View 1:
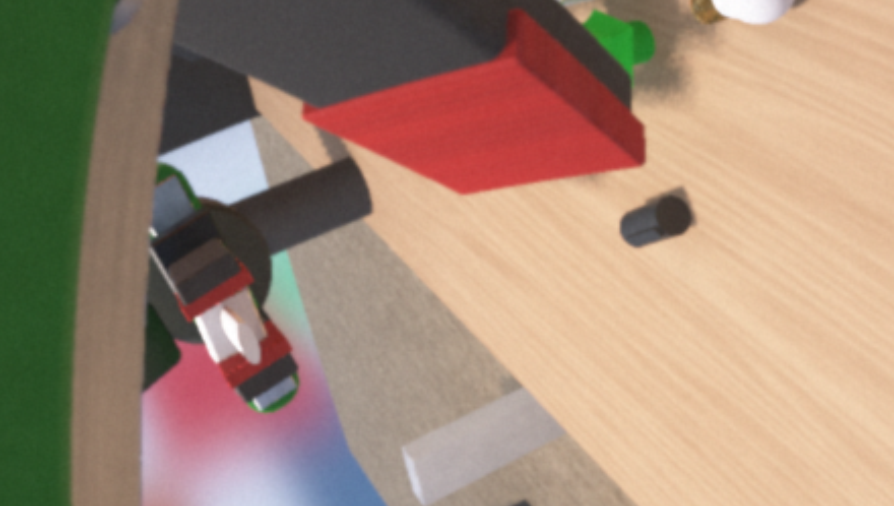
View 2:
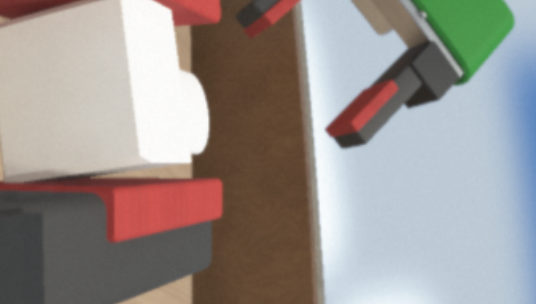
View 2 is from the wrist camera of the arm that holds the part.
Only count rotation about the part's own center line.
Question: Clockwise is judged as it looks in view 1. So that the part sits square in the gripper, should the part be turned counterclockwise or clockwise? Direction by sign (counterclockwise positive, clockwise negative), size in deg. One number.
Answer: 7.7

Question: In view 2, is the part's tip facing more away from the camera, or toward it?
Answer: Away

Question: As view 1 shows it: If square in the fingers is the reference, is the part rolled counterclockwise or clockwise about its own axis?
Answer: Clockwise

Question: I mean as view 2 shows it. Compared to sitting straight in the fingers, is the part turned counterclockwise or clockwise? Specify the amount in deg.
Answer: Counterclockwise, 7.7°
